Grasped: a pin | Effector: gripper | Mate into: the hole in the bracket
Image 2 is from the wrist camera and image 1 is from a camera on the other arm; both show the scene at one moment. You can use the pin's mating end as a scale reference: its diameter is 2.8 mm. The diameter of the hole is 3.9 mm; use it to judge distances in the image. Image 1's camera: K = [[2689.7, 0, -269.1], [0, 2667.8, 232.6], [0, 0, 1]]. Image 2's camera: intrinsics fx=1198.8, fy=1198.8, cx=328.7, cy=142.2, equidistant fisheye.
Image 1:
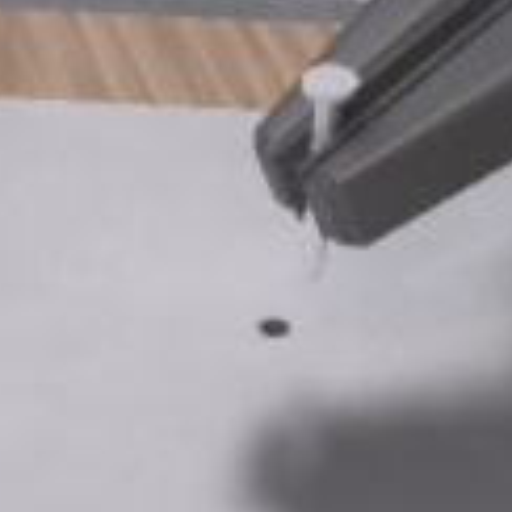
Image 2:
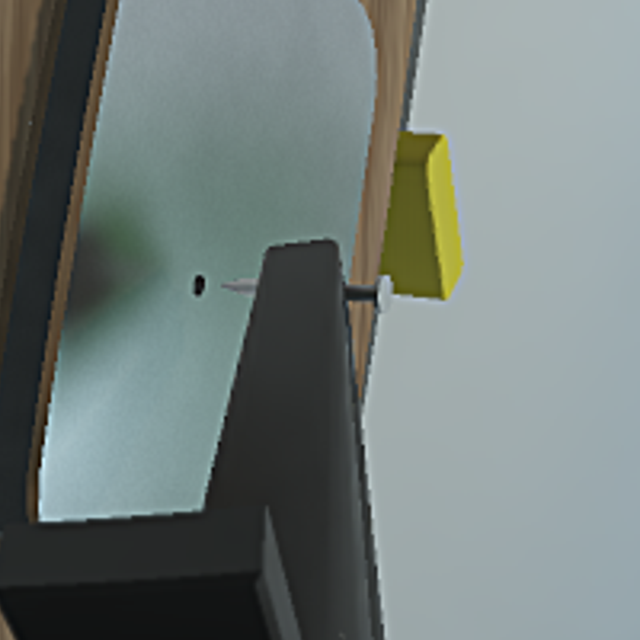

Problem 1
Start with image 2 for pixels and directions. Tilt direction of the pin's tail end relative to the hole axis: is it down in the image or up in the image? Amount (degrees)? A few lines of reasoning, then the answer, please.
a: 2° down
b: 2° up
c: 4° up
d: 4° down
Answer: Leading end at (221, 285)
20 mm back along its center line: (331, 291)
If it were straight, that would be at (330, 299)
The difference has a component of 8.2 px up in the image
At about 6.26 px/mm, that's 8.2 / 6.26 = 1.3 mm
Its tail end leans asin(1.3 / 20) = 4° that way, so its leading end points down in the image
=> c
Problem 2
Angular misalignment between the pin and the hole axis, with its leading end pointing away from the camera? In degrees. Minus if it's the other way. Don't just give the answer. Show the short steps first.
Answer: Leading end at (221, 285)
20 mm back along its center line: (331, 291)
If it were straight, that would be at (330, 299)
The difference has a component of 0.6 px towards the camera
At about 2.51 px/mm, that's 0.6 / 2.51 = 0.2 mm
Its tail end leans asin(0.2 / 20) = 1° that way, so its leading end points away from the camera
=> +1
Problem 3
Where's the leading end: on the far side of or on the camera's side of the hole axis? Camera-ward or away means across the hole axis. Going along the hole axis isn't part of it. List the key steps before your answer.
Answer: Image 2: leading end at (221, 285), hole at (199, 285)
Image 1: leading end at (310, 287), hole at (274, 327)
Let g be the gap along the axis, d the offset away from image 2's camera, and s the offset downward in image 2
s ≈ -0.6 mm
In image 2 it looks 3.7 mm out along the axis: 0.87 g + 0.5 d = 3.7
In image 1 it looks 3.8 mm across the axis (right is positive): -1.0 d - 0.05 s = 3.8
Solving: g = 6.4 mm, d = -3.8 mm
=> camera's side
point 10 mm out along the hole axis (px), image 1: (279, 258)
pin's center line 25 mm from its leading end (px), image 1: (327, 111)
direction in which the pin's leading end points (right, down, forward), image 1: [0.05, 0.80, 0.60]
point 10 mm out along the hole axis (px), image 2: (250, 292)
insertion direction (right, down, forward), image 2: [-0.91, -0.07, 0.41]
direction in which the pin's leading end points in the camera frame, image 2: [-0.91, 0.00, 0.41]
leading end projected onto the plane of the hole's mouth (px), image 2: (188, 280)
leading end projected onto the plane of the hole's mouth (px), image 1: (307, 332)
